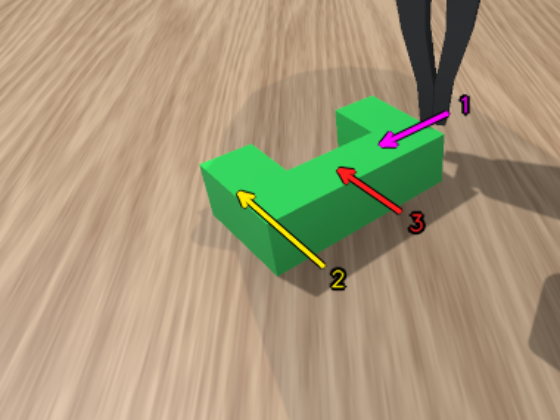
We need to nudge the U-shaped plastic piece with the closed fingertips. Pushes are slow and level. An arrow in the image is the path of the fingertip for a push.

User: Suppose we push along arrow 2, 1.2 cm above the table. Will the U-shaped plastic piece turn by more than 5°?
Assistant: Yes.
